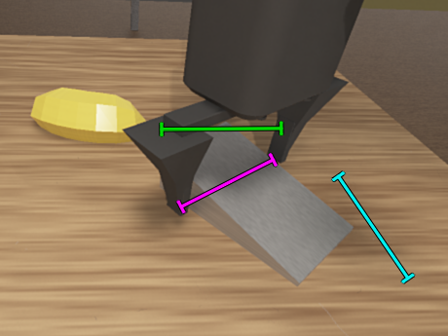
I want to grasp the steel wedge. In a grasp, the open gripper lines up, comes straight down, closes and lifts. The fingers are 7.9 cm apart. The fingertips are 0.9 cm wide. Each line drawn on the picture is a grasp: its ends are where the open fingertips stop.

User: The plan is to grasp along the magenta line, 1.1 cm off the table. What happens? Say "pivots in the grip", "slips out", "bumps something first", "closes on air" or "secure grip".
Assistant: secure grip
